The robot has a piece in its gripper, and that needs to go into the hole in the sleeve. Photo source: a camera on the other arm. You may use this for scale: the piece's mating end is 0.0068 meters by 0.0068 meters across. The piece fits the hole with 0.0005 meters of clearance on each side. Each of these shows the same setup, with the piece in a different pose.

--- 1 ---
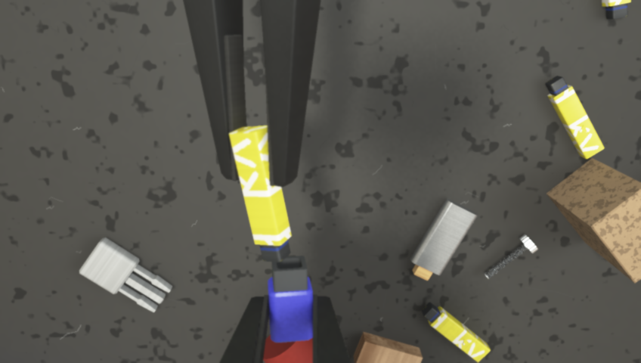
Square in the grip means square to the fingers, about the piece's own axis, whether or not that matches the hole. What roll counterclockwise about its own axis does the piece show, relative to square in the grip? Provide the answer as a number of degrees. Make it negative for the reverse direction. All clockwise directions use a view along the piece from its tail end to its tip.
0

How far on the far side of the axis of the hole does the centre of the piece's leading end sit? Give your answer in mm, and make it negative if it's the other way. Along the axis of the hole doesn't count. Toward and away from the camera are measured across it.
-0.5

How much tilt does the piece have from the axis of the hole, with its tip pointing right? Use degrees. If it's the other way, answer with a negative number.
10

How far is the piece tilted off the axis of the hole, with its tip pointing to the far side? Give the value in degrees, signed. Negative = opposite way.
1

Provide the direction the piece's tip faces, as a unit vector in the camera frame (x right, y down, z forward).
[0.18, 0.94, 0.30]

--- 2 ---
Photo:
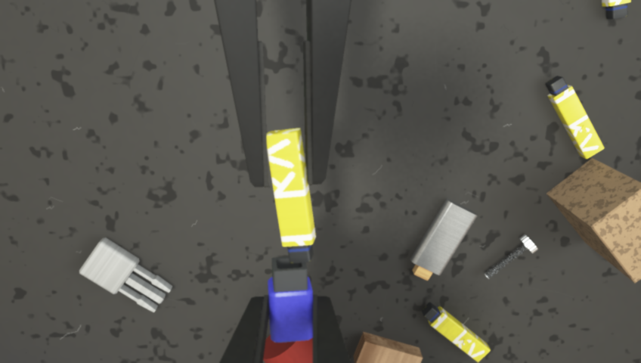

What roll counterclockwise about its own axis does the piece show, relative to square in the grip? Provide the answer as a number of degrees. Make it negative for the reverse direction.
-16

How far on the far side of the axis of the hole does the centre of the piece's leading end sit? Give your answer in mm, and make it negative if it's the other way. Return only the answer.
1.9

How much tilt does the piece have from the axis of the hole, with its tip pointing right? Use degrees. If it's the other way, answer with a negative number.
7

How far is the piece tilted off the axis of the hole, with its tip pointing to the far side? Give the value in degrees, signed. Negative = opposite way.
-2

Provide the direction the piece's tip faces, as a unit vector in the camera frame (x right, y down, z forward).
[0.13, 0.96, 0.25]

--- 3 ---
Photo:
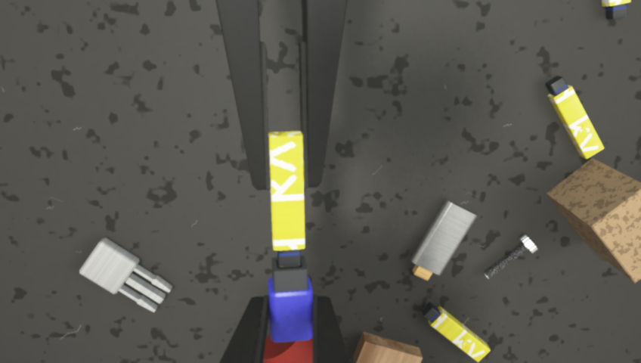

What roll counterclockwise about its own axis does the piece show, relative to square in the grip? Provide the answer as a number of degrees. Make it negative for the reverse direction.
0

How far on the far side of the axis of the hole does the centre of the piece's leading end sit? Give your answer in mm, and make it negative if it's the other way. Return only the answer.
0.0

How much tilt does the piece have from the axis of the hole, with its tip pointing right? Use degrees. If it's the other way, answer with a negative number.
0

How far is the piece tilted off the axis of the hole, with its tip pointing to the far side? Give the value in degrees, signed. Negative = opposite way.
0

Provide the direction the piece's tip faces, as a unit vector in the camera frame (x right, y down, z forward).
[0.01, 0.96, 0.28]

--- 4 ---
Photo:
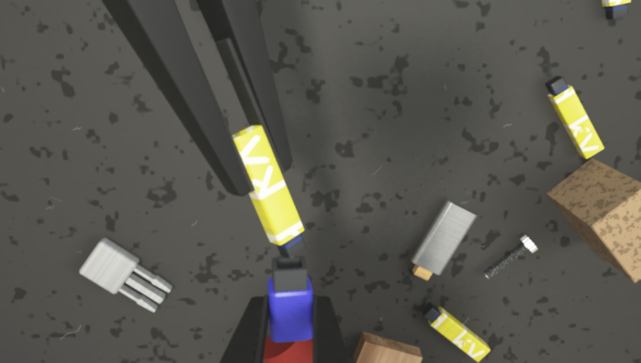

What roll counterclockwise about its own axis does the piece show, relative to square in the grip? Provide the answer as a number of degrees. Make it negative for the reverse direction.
-4

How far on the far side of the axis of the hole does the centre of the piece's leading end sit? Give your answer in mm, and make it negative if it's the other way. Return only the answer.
1.1

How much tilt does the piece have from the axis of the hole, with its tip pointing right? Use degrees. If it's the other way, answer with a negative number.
20

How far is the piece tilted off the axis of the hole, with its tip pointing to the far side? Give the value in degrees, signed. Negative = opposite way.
2

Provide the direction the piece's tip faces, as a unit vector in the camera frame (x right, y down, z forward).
[0.35, 0.89, 0.31]

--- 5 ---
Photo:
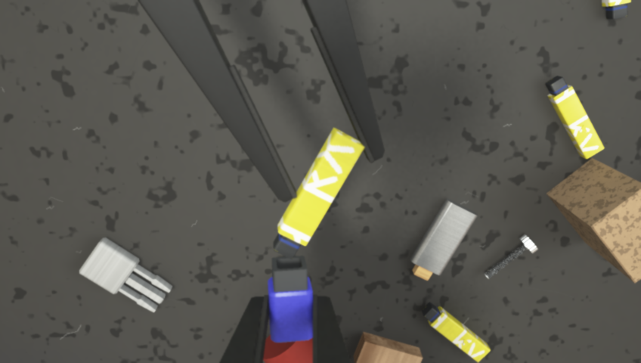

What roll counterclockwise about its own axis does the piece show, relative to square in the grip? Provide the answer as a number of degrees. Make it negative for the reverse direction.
-2

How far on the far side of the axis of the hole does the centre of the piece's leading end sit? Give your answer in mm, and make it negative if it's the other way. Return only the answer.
-0.1

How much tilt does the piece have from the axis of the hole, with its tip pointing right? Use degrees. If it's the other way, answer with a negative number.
-30

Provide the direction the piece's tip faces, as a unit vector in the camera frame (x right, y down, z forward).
[-0.49, 0.84, 0.21]

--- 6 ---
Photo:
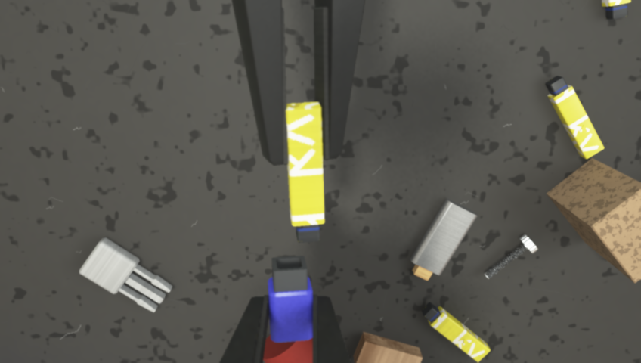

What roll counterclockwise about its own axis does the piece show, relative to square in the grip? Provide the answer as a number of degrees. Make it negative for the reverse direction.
-16

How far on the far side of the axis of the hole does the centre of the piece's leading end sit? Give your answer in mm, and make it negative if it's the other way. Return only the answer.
-2.2

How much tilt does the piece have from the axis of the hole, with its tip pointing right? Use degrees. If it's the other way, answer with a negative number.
1

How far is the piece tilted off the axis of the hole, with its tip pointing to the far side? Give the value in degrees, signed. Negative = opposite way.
6

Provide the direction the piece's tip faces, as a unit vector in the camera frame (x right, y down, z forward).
[0.03, 0.93, 0.37]

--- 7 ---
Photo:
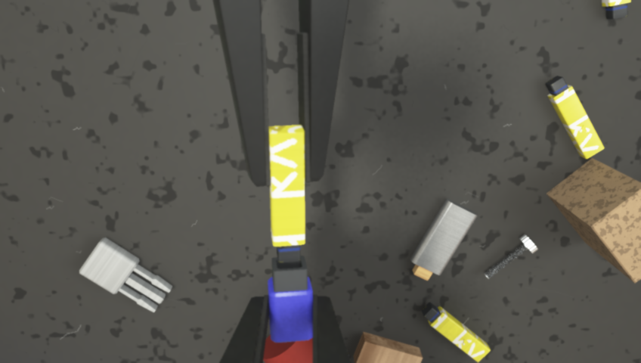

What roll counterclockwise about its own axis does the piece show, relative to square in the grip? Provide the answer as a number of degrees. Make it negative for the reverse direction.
-7

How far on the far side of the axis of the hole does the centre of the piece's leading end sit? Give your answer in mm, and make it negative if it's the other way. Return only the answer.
-1.4

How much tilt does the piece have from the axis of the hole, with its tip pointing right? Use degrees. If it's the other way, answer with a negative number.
0

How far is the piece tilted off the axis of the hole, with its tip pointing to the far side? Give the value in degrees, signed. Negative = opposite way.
5

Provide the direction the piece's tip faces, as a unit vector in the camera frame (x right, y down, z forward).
[0.00, 0.93, 0.37]

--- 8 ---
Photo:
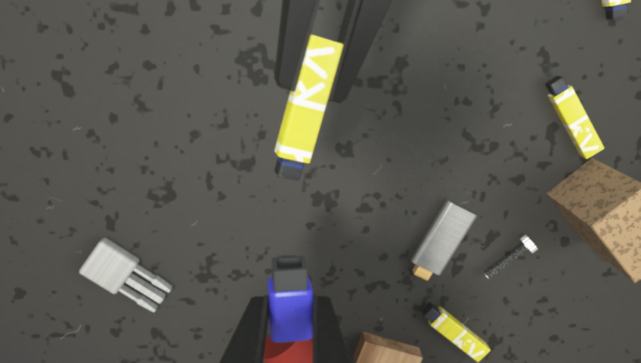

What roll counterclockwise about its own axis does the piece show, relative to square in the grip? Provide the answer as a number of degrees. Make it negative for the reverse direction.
0

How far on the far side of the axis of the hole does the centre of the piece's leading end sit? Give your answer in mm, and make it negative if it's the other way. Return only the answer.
-1.4

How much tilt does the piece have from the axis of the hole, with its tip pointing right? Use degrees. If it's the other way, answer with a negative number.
-17

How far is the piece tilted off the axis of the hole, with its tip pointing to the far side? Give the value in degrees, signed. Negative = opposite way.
-2

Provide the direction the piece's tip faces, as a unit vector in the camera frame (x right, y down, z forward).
[-0.27, 0.94, 0.22]
